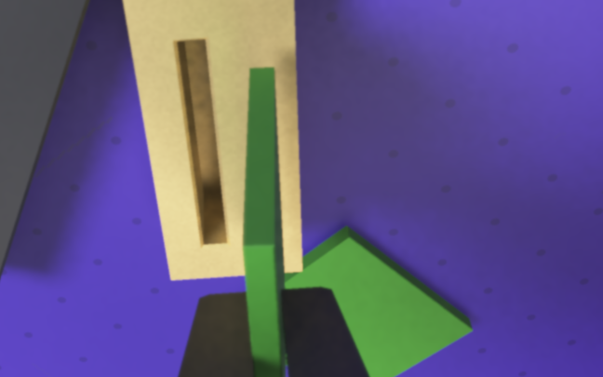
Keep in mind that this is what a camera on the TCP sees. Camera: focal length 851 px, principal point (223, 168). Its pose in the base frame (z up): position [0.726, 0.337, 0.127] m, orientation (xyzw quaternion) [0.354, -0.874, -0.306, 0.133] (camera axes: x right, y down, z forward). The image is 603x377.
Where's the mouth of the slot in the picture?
(204, 153)

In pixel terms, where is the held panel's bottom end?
(268, 178)

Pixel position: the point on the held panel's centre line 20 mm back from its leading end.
(268, 269)

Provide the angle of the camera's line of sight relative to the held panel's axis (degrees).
40

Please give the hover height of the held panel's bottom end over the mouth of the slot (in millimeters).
7.0

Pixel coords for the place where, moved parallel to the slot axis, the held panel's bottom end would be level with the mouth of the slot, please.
(266, 151)

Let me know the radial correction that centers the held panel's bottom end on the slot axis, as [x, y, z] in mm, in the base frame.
[7.1, 7.4, 0.0]

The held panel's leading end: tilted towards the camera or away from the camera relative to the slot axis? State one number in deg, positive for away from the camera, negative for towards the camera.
0

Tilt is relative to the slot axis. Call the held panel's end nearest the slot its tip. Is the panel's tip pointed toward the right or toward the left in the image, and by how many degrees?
Toward the right, 4°

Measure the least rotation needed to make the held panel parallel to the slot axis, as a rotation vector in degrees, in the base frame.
[3, -2, 0]

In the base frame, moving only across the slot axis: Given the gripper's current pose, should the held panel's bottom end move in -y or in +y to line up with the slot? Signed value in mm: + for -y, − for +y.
-7.4

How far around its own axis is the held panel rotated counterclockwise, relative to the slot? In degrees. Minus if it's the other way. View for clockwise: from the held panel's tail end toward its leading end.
0

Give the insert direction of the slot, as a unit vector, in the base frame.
[0.00, 0.00, -1.00]

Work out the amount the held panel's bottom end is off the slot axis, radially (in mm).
10.3
